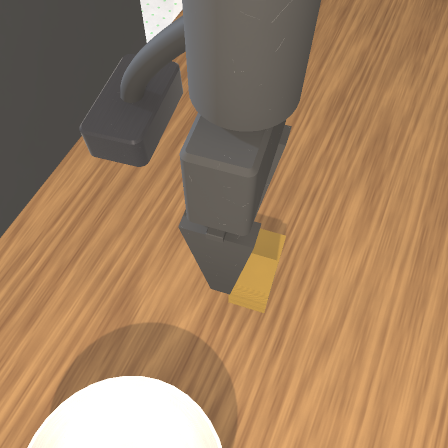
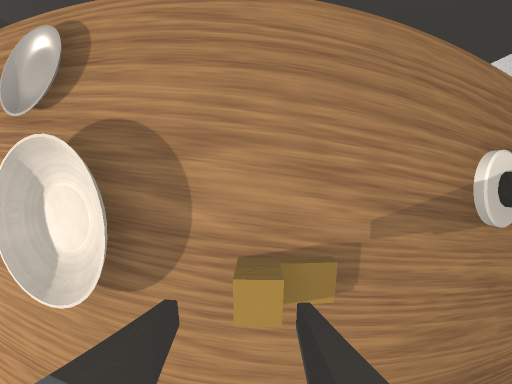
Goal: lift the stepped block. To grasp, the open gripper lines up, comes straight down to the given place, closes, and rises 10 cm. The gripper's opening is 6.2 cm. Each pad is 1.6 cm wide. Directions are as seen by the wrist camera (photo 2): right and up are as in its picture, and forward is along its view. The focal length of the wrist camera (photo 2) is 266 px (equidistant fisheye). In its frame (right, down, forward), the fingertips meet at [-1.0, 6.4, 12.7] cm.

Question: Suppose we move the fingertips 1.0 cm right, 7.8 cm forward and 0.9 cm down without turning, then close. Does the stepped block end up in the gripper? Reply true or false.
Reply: true
